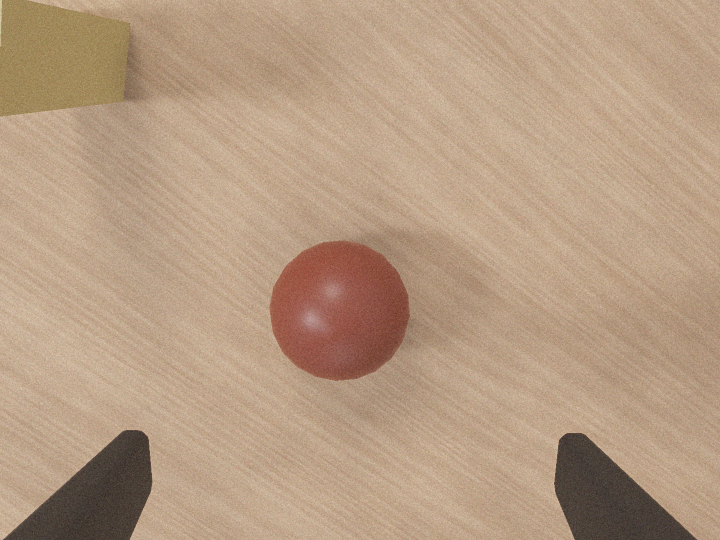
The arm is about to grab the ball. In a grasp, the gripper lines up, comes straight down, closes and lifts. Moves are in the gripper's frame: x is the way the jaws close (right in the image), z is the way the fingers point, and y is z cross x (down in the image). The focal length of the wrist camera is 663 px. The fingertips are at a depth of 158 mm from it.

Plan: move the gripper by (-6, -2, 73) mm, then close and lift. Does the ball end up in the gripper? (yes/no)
yes
